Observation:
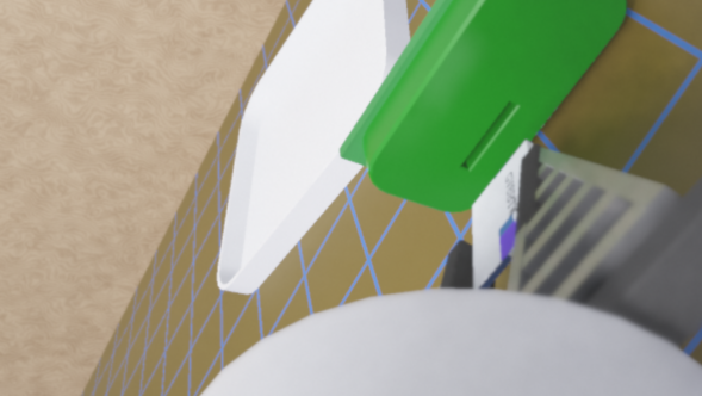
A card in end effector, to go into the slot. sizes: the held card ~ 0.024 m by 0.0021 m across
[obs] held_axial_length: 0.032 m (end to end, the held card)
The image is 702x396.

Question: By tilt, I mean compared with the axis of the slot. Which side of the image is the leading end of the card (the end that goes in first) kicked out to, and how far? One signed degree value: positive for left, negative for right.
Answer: -10°
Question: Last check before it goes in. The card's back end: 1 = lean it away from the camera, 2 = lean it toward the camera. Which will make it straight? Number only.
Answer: 1
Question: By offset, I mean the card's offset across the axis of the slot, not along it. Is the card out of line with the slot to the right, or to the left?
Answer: left
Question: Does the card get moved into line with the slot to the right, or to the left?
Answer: right
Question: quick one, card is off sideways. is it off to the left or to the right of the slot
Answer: to the left
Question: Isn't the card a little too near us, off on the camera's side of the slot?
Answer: Yes
